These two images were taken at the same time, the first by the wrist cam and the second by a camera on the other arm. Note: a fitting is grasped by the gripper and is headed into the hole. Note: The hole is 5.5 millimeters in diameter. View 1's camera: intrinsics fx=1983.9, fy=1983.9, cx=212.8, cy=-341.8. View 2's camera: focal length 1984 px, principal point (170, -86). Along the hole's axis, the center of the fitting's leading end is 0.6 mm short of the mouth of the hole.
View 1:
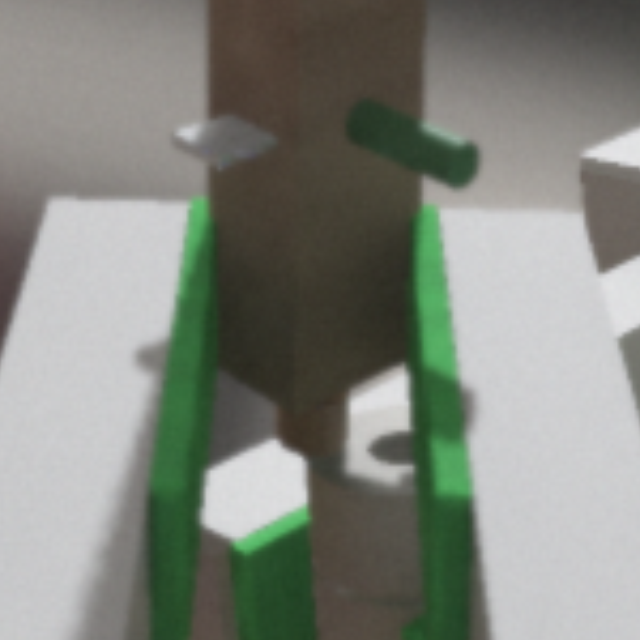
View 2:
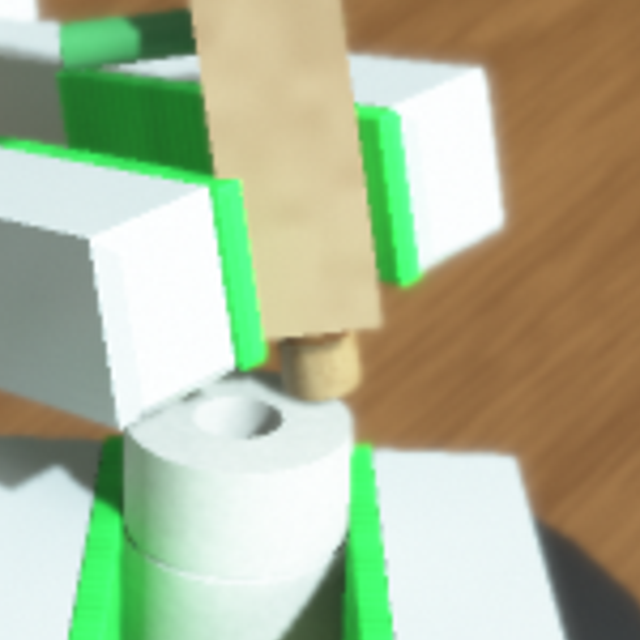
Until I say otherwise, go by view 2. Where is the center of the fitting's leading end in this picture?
(322, 384)
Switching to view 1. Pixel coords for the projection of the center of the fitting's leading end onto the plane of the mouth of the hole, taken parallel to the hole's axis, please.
(312, 445)
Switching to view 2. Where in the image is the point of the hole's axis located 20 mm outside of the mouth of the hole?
(247, 107)
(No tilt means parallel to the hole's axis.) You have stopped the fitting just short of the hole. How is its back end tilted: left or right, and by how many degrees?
Left, 10°
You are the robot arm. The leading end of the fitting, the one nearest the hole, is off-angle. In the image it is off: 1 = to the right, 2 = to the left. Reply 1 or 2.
1
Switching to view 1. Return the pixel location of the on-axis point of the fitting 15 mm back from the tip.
(314, 227)
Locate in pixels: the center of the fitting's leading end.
(312, 437)
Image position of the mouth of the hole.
(409, 447)
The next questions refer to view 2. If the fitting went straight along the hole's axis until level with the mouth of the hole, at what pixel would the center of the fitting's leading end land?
(322, 393)
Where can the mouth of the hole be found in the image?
(238, 417)
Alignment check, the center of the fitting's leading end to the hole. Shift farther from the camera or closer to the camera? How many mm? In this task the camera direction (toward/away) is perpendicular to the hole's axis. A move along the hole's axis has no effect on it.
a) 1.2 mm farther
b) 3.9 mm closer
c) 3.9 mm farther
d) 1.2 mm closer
b
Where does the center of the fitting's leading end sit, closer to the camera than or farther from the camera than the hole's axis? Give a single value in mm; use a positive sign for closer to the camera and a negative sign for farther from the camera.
-3.9
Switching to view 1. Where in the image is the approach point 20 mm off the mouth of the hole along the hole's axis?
(386, 147)
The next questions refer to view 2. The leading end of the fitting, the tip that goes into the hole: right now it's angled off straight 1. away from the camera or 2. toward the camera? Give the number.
2
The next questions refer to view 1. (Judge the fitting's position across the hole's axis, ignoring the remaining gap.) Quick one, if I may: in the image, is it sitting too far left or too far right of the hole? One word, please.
left
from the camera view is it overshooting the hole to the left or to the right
to the left
